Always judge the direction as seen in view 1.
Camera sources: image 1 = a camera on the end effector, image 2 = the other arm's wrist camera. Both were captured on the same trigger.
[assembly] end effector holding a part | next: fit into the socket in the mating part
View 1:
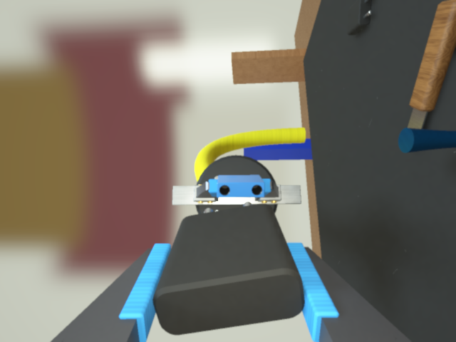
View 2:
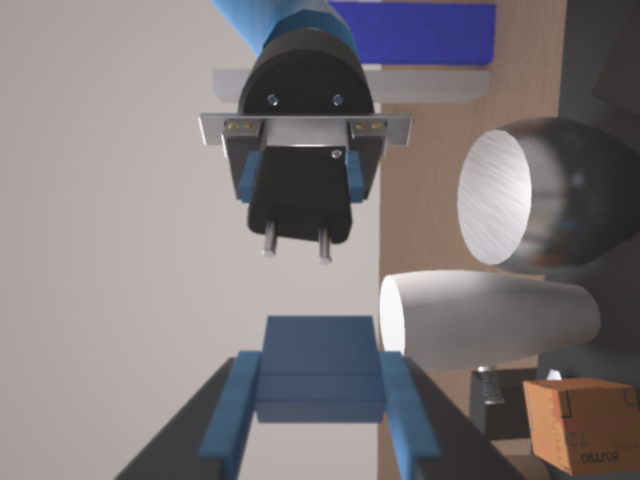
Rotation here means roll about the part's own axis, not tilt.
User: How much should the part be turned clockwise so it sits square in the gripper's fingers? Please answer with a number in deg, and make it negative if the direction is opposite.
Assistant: 10
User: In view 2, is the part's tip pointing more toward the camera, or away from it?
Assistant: toward
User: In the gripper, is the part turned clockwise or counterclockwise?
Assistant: counterclockwise
